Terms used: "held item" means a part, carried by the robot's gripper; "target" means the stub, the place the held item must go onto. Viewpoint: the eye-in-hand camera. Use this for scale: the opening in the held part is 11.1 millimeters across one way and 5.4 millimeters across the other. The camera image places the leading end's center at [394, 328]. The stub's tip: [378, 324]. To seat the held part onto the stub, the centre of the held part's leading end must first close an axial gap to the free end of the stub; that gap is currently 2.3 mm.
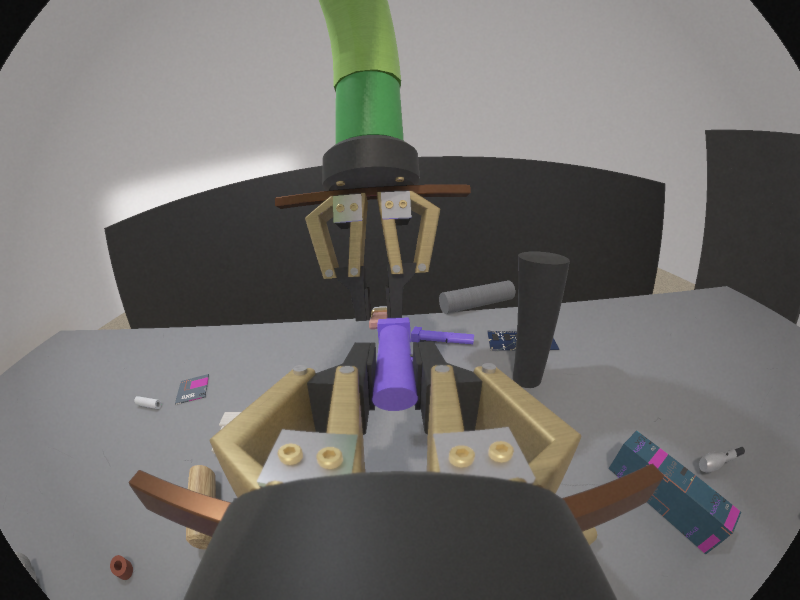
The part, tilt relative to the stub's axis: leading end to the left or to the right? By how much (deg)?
1 degree right

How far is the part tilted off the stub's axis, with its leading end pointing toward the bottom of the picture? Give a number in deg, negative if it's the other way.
-12

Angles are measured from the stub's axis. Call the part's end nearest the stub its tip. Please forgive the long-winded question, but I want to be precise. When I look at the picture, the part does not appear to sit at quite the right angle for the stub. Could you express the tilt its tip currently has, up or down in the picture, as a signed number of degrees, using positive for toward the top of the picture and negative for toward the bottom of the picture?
+12°

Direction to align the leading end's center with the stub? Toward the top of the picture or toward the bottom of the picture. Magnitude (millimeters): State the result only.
1.6 mm up

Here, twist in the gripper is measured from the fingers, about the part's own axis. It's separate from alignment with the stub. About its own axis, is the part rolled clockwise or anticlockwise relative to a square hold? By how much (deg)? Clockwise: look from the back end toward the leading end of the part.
3 degrees anticlockwise

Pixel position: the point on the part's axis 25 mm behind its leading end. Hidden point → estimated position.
[394, 345]

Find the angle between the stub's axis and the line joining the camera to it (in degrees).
8

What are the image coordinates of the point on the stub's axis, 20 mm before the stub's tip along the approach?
[377, 330]

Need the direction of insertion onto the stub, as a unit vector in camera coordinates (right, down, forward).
[-0.05, -0.05, 1.00]

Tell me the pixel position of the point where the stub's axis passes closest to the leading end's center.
[378, 325]

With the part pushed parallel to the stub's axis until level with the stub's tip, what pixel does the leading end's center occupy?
[394, 327]
